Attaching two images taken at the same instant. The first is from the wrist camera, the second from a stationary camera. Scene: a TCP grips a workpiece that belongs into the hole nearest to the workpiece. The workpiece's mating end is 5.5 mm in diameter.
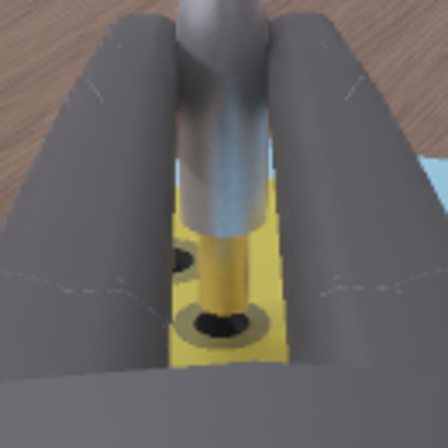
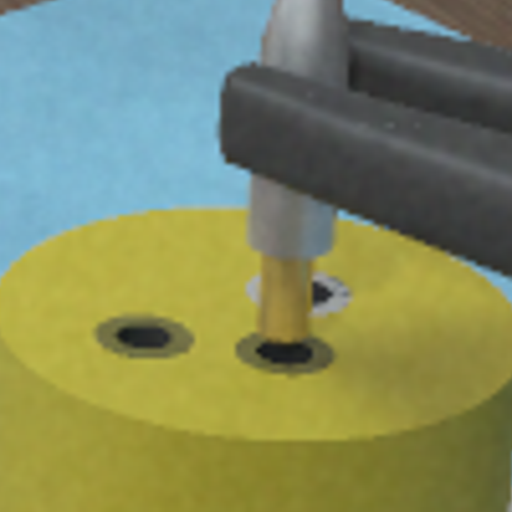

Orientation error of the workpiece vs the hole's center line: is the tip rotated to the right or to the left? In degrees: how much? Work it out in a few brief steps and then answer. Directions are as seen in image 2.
Tip at [282, 337]
30 mm back along its center line: [303, 70]
If it were straight, that would be at [303, 70]
The difference has a component of 0.0 px to the left
At about 9.87 px/mm, that's 0.0 / 9.87 = 0.0 mm
Its upper end leans asin(0.0 / 30) = 0° that way
=> 0°
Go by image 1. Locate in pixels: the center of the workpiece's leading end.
[224, 308]
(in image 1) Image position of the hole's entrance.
[221, 323]
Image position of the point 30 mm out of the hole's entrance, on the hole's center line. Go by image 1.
[219, 61]
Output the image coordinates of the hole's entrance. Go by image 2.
[285, 352]
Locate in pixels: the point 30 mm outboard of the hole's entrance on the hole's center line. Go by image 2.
[306, 86]
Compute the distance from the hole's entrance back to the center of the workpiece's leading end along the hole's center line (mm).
1.5
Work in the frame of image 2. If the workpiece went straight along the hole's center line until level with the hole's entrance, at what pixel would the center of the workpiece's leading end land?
[281, 350]
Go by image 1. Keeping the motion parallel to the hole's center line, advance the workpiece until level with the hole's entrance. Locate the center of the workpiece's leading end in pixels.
[224, 320]
